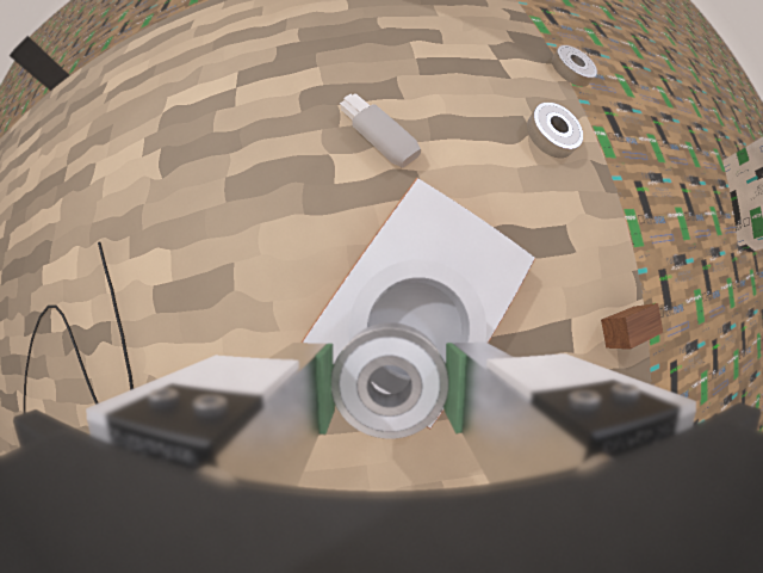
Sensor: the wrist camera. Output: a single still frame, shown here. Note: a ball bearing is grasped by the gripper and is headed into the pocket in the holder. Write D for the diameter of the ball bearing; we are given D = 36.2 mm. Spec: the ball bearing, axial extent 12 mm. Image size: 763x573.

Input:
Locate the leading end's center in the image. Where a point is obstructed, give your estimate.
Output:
[390, 375]
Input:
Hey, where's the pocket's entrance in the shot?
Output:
[419, 329]
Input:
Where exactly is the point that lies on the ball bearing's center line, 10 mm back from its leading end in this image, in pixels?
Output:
[389, 384]
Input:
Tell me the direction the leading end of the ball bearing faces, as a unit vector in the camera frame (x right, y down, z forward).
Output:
[0.05, -0.01, 1.00]
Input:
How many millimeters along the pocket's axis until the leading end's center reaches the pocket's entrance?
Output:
Hard to tell when looking along the axis: roughly 0 to 7 mm. A side view would help.
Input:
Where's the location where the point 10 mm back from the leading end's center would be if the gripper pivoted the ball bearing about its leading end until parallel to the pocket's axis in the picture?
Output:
[391, 379]
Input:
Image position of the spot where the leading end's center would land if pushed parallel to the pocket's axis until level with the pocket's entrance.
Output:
[389, 373]
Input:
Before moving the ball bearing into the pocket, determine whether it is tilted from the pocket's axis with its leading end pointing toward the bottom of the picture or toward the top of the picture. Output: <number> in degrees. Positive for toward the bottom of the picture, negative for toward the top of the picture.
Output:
-8.3
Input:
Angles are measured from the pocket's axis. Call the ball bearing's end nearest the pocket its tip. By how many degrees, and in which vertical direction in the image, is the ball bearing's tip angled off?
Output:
8.3° up
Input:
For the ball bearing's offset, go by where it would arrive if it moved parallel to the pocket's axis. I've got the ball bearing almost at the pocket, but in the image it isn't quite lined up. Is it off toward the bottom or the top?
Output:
bottom
